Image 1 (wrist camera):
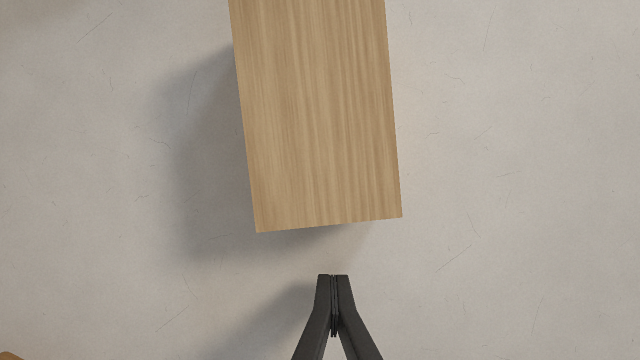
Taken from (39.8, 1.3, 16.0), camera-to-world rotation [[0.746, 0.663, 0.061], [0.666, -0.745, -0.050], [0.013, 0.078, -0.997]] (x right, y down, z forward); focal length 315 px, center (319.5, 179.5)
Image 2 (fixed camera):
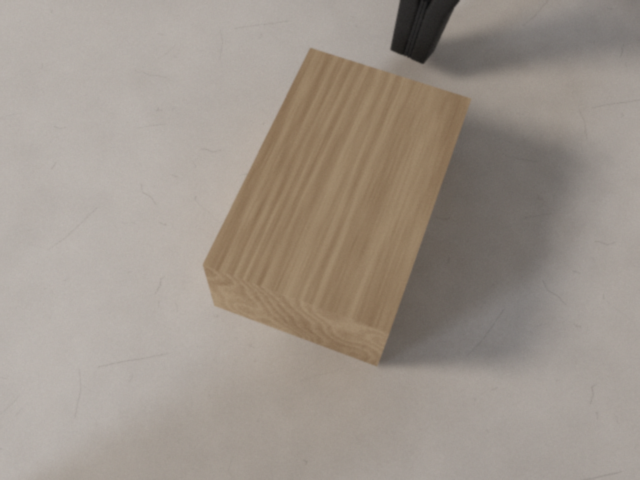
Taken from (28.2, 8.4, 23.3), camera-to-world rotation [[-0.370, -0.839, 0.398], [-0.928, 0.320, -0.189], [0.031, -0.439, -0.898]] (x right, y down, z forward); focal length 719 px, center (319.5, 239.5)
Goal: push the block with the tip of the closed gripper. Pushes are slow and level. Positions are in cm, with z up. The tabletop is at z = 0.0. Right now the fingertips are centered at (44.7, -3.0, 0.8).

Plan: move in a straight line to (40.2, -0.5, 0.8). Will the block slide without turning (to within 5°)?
No
